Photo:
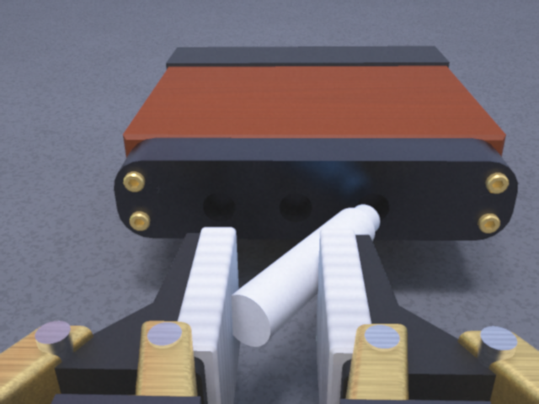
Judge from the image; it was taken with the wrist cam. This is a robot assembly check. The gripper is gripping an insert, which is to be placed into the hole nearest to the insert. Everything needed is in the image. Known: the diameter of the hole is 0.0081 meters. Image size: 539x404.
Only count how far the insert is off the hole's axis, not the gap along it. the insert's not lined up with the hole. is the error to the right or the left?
to the left

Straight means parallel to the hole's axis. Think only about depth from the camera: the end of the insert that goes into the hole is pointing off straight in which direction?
Away from the camera

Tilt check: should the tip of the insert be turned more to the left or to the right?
left

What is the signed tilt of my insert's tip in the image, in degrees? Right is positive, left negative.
28.0°

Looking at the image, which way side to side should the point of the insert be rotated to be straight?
Left

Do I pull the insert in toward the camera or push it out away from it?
Push it out away from the camera, 1.0 mm.
